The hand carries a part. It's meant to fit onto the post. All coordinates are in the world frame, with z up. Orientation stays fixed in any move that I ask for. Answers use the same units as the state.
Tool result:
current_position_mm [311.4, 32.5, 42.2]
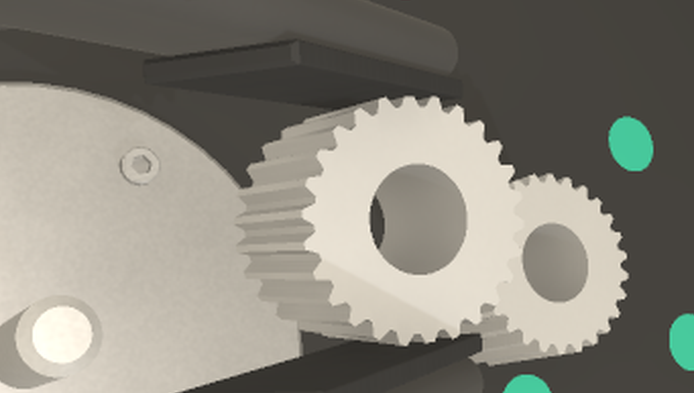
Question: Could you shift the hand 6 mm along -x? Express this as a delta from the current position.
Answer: [-6.0, 0.0, 0.0]
